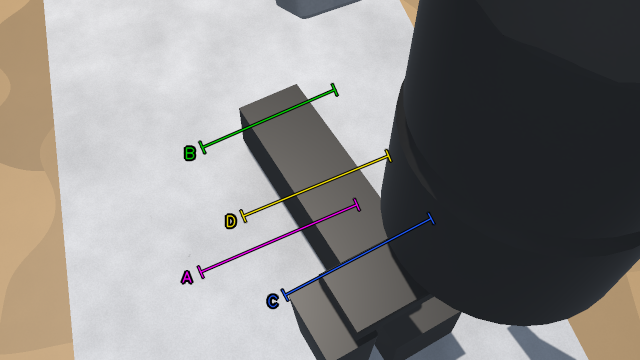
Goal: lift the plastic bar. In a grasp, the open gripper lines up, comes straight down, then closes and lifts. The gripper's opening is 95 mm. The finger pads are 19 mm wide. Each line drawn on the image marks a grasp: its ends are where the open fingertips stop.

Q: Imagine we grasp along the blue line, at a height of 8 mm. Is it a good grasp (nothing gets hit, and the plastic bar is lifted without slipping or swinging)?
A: Yes.
